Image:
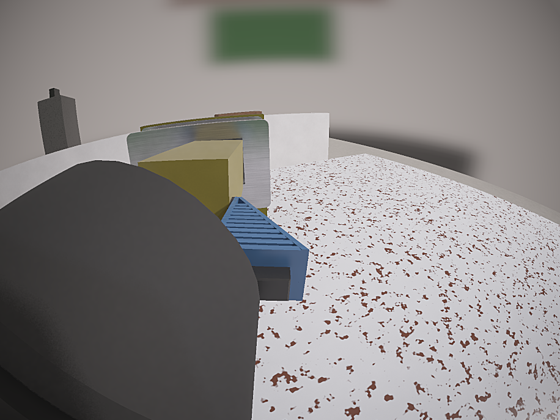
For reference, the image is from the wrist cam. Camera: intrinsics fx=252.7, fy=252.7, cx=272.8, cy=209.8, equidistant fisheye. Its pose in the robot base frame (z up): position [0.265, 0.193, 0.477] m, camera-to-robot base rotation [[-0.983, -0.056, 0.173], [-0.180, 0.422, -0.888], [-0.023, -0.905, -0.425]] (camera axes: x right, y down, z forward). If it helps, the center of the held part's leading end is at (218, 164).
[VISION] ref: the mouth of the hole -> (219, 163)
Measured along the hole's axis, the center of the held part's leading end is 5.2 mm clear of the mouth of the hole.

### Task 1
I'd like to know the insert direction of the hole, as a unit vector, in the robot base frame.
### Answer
[0.34, -0.94, 0.00]
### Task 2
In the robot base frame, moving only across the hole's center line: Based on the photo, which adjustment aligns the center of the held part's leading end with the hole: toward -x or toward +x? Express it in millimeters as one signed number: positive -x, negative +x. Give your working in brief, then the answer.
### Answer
Move to the right ≈ 0.5 mm, along [-0.94, -0.34, -0.02]
Move toward the bottom of the picture ≈ 0.6 mm, along [0.02, 0.01, -1.00]
x: 0.5 × -0.94 + 0.6 × 0.02 = -0.5 mm
=> 0.5
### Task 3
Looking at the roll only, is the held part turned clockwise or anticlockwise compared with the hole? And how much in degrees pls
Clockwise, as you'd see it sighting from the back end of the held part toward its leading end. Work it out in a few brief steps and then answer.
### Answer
Across its leading end, its midline runs from (195, 164) to (242, 164)
Matched to the hole, that would run from (195, 166) to (242, 162)
So it's rolled about 3° clockwise
=> 3° clockwise
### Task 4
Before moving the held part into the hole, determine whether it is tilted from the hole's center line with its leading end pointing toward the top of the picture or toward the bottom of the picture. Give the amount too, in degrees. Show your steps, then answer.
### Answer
Leading end at (218, 164)
50 mm back along its center line: (208, 176)
If it were straight, that would be at (215, 182)
The difference has a component of 5.9 px toward the top of the picture
At about 1.4 px/mm, that's 5.9 / 1.4 = 4.2 mm
Its back end leans asin(4.2 / 50) = 5° that way, so its leading end points toward the bottom of the picture
=> 5° down
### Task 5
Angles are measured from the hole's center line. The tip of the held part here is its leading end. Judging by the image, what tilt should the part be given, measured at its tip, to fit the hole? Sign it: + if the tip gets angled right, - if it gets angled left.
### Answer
-6°
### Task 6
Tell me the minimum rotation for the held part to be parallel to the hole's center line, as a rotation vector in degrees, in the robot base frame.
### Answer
[-5, -2, 6]
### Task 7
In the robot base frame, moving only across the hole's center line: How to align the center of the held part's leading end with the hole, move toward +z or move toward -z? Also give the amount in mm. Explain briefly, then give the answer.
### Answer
Move to the right ≈ 0.5 mm, along [-0.94, -0.34, -0.02]
Move toward the bottom of the picture ≈ 0.6 mm, along [0.02, 0.01, -1.00]
z: 0.5 × -0.02 + 0.6 × -1.0 = -0.6 mm
=> 0.6 mm -z
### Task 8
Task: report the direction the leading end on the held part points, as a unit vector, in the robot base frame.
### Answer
[0.24, -0.97, -0.09]
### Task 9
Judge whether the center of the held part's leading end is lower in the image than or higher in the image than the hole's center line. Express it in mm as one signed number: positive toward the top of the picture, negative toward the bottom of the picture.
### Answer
0.6
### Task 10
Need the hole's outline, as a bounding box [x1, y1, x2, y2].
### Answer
[193, 137, 245, 188]
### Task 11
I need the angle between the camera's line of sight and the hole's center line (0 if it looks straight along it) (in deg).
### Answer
14
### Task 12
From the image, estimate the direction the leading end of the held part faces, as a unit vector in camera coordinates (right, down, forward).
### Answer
[-0.06, -0.34, 0.94]
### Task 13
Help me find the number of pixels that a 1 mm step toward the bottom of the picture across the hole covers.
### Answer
1.1
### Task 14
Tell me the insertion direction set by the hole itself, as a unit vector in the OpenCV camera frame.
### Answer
[-0.16, -0.42, 0.89]
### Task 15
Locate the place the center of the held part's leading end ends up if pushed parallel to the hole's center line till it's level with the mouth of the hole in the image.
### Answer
(219, 162)
